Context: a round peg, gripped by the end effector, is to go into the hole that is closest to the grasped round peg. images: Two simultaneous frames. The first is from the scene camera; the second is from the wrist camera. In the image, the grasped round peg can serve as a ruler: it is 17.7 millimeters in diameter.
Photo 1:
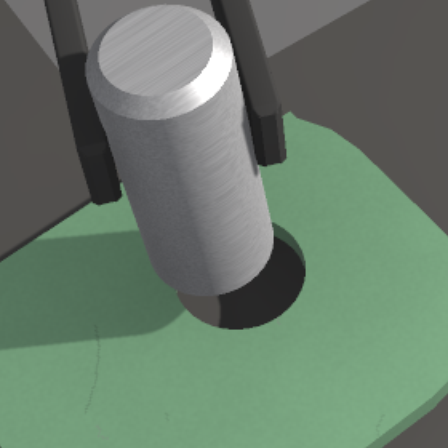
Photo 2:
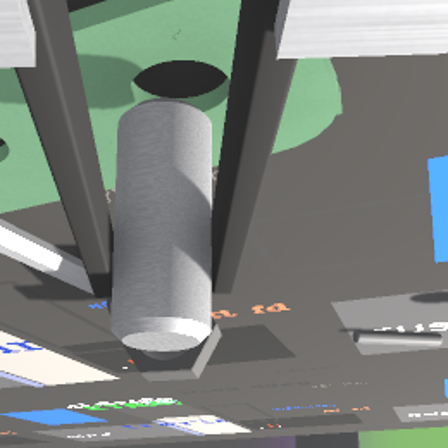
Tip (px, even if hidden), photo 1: [213, 249]
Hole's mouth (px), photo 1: [239, 271]
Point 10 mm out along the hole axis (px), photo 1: [232, 234]
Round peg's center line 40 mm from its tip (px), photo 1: [160, 68]
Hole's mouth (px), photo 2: [180, 89]
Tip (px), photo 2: [165, 118]
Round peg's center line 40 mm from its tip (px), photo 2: [161, 323]
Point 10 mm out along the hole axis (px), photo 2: [181, 138]
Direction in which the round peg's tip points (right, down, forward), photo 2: [0.02, -0.98, 0.21]
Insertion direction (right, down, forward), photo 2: [-0.02, -0.98, 0.19]
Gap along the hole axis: 6 mm
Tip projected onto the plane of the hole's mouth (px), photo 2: [164, 88]
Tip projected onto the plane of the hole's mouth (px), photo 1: [218, 272]

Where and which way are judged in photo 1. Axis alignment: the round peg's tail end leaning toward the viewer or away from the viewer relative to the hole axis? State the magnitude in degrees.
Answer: Away, 1 deg

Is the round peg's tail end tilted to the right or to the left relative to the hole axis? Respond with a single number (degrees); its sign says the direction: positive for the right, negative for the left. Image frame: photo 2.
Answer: -2

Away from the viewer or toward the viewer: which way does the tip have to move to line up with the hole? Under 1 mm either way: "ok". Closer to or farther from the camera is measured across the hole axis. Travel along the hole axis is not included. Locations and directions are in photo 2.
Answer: ok

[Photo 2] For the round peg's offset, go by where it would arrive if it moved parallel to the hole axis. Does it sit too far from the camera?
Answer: No.
